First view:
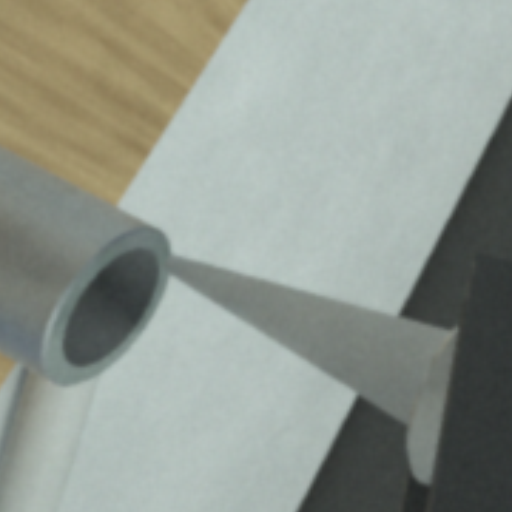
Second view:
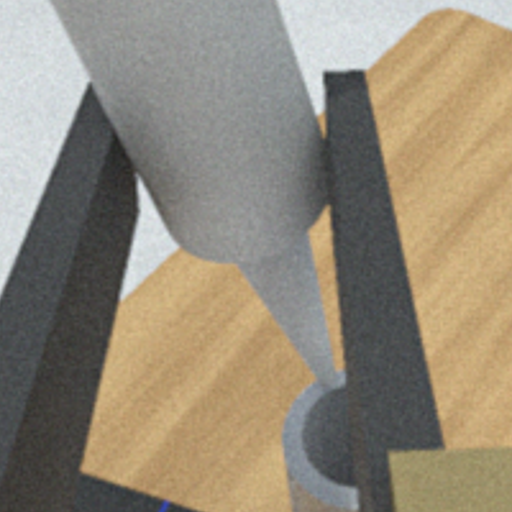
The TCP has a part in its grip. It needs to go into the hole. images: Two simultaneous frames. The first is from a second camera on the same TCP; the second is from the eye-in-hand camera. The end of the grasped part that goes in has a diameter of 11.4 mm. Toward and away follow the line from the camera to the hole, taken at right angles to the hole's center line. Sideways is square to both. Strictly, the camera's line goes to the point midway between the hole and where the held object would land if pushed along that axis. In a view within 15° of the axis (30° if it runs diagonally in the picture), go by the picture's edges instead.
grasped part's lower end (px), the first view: (170, 263)
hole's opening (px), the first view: (112, 306)
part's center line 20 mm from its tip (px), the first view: (302, 321)
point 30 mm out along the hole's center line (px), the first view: (327, 424)
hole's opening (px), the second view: (360, 433)
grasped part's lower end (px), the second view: (328, 380)
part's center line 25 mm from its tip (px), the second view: (283, 273)
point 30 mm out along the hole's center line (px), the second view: (347, 281)
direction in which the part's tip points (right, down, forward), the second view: [0.24, 0.72, 0.65]
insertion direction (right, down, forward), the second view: [0.09, 0.80, 0.60]
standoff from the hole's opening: 2.0 mm
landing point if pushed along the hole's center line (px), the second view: (329, 389)
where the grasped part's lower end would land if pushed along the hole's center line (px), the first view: (157, 256)
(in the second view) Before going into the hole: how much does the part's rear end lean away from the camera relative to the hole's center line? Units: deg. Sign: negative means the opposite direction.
-5
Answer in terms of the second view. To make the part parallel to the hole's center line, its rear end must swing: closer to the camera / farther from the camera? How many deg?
5° farther
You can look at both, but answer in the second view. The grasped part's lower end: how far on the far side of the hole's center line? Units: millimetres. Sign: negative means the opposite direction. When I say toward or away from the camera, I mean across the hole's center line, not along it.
+6.8
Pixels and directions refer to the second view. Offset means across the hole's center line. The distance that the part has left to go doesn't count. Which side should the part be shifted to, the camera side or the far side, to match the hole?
The camera side, 6.8 mm.
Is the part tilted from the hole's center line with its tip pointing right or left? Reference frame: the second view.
right
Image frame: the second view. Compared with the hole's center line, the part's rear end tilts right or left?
left
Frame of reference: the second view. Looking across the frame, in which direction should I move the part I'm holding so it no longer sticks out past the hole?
To the right.
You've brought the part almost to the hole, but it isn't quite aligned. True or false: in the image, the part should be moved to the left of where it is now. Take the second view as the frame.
False
